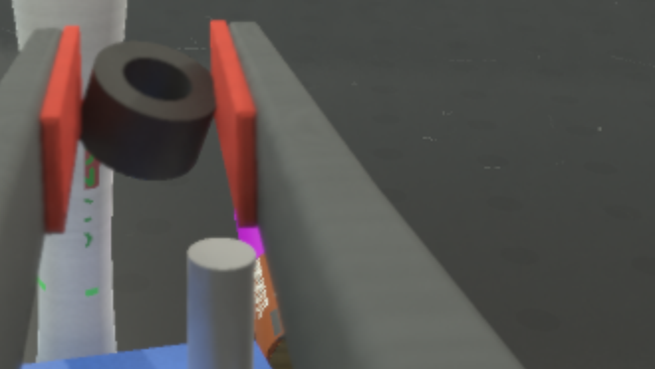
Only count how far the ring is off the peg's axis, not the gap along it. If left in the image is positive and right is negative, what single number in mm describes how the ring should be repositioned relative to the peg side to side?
-10 mm

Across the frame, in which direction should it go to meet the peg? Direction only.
right

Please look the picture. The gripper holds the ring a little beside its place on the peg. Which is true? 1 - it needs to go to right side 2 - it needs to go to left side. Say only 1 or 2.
1

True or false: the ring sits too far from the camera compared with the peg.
True

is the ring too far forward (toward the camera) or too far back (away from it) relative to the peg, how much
too far back, 9 mm

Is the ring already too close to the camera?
No

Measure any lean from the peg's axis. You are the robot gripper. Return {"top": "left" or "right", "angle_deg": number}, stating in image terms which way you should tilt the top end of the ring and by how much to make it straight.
{"top": "left", "angle_deg": 16.0}

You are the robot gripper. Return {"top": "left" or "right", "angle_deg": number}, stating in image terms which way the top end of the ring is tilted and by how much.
{"top": "right", "angle_deg": 16.0}

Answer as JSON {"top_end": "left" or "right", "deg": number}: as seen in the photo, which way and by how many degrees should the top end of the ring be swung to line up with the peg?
{"top_end": "left", "deg": 16.0}

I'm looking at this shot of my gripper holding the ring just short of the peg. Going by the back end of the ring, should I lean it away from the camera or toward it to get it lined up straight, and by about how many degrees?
Away from the camera, 15.3°
